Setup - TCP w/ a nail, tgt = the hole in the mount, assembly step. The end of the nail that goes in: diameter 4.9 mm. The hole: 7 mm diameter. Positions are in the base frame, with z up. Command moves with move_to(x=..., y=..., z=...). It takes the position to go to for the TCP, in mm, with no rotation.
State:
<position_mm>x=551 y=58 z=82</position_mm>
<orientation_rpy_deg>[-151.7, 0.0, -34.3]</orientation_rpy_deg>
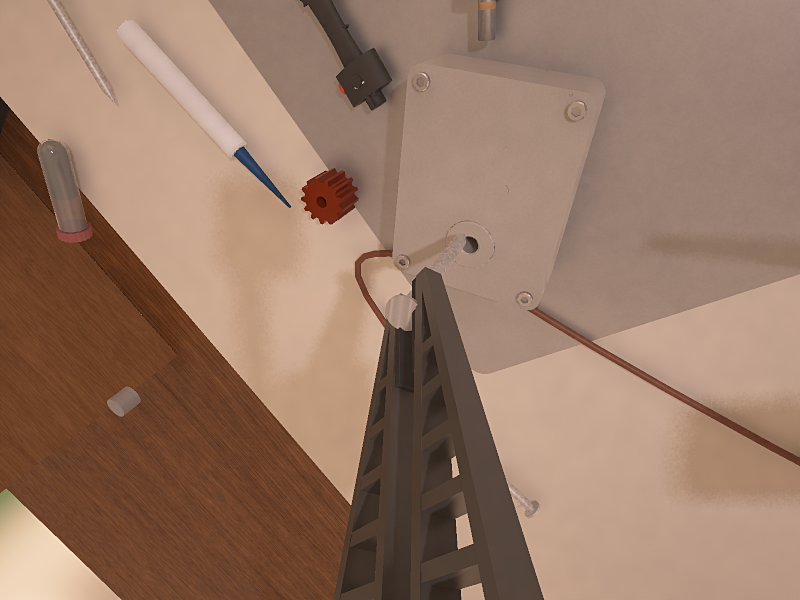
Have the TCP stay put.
move_to(x=551, y=58, z=82)
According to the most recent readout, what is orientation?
[-151.7, 0.0, -34.3]
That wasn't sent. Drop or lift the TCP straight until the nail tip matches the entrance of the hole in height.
move_to(x=551, y=58, z=82)
